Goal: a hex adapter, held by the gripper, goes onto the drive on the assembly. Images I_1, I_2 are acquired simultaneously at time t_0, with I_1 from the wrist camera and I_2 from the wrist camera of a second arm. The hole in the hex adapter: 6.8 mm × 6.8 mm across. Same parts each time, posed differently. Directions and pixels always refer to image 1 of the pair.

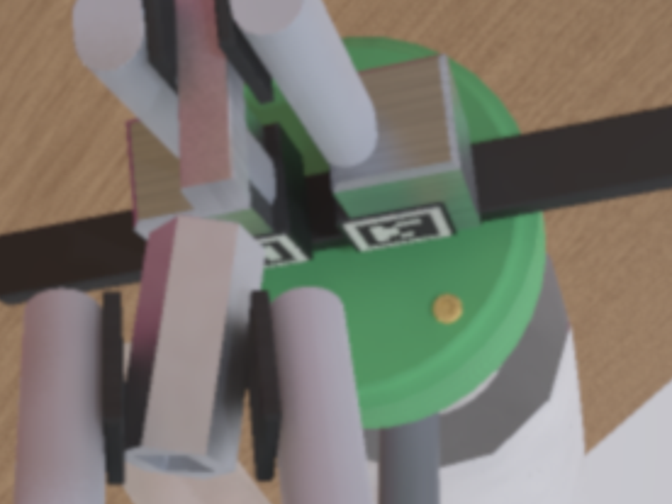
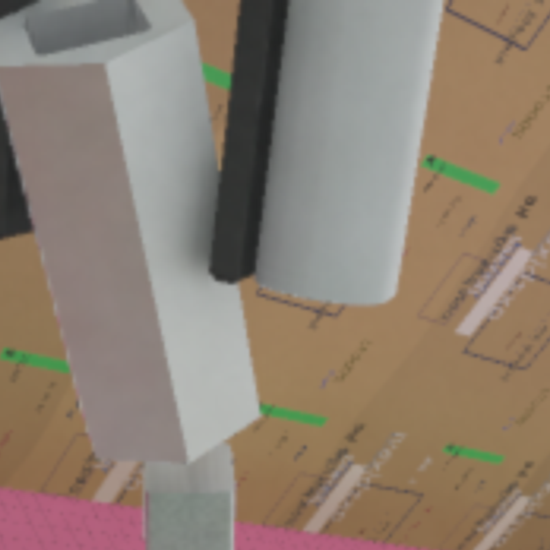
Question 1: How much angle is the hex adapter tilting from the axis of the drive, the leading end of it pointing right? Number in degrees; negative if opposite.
+10

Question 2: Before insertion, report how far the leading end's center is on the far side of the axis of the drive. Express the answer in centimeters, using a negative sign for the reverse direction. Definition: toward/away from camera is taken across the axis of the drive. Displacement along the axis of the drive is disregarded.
+0.12

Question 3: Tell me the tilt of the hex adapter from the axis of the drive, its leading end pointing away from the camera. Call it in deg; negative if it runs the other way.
-3

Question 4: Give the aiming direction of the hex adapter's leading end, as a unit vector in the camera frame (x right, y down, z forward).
[0.12, -0.96, 0.26]

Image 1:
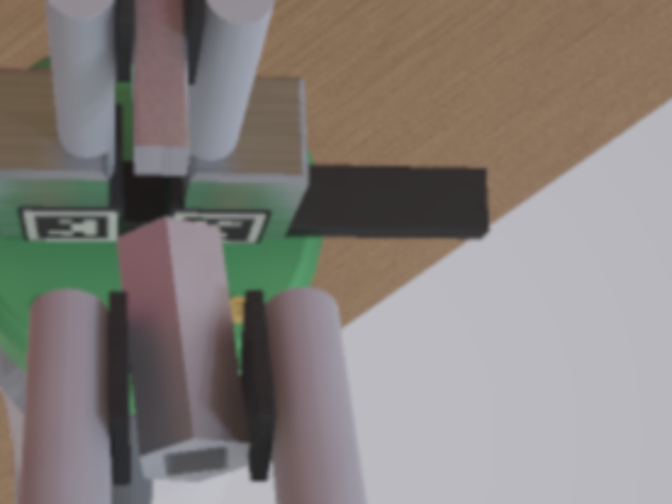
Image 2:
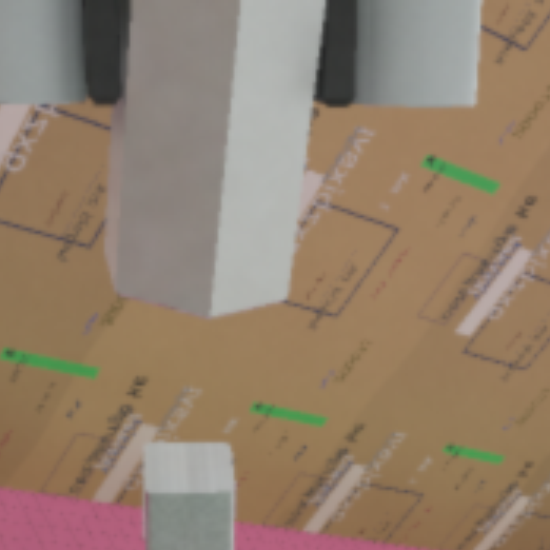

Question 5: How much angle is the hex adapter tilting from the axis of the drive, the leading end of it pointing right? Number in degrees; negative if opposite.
-5

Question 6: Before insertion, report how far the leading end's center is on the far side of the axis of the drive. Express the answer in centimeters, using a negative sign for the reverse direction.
-0.31

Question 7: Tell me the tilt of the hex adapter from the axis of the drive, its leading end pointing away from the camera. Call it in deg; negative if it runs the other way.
+4

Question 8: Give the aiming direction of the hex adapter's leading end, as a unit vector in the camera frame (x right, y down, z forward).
[-0.14, -0.92, 0.36]
